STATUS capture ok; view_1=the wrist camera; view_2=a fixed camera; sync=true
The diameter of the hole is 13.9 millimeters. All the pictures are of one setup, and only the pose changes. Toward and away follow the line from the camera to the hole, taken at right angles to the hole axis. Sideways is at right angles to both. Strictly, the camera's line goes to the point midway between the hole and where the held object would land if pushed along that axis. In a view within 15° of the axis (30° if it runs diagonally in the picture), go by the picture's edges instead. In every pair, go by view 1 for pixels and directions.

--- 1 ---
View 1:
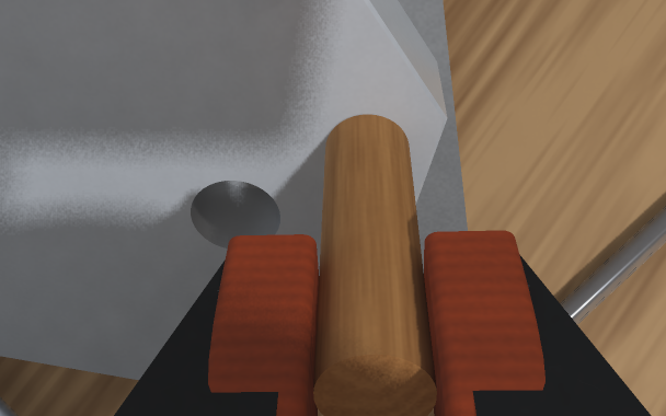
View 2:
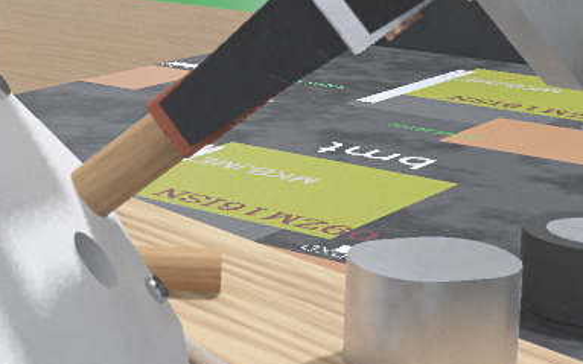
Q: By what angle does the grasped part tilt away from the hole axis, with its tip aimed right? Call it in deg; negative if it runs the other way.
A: 0
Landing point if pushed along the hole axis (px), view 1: (367, 148)

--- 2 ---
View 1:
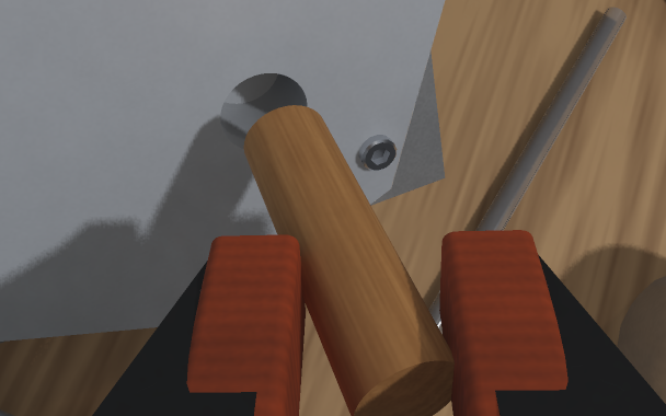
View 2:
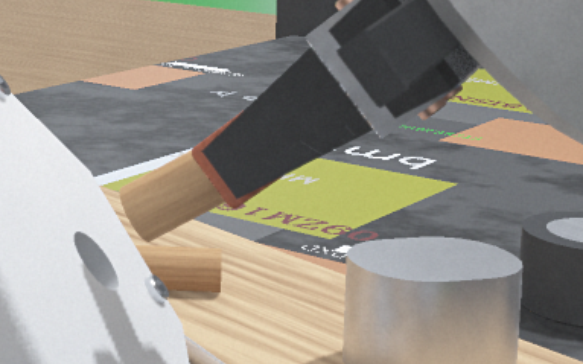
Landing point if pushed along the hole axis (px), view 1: (262, 97)
